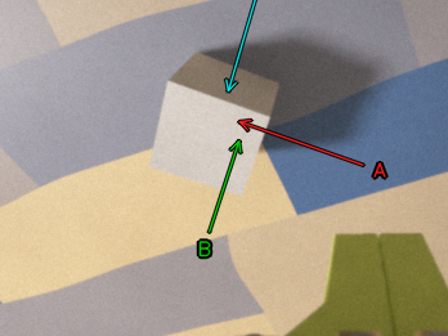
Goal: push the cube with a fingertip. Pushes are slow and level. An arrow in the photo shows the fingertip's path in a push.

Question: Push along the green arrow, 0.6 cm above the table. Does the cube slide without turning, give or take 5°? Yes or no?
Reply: No

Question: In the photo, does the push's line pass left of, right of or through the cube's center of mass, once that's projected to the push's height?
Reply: Right of it

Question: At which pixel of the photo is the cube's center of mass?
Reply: (218, 122)

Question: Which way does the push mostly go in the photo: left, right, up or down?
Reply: up

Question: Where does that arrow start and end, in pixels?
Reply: From (209, 232) to (238, 141)
